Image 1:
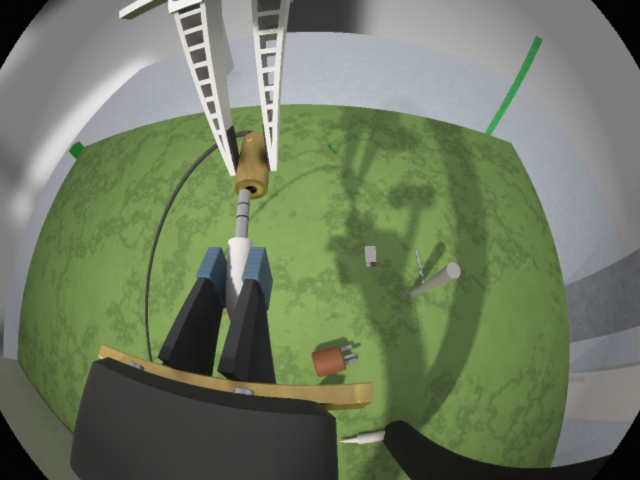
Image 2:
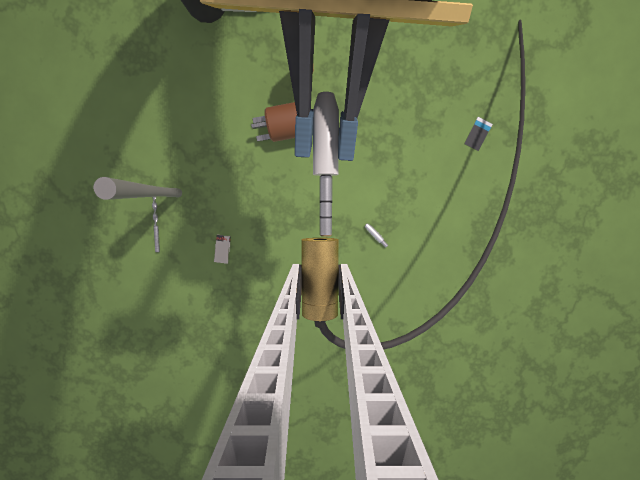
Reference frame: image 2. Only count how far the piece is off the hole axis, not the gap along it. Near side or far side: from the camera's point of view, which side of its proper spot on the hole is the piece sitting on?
Near side
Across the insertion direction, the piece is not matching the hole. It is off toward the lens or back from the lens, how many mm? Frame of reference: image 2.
Toward the lens, 1 mm.
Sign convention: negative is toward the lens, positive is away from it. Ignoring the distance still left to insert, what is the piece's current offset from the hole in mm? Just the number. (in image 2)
-1
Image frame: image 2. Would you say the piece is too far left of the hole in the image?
No
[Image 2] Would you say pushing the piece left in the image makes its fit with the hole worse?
No
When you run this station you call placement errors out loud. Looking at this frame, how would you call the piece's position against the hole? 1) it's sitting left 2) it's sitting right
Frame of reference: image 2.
2
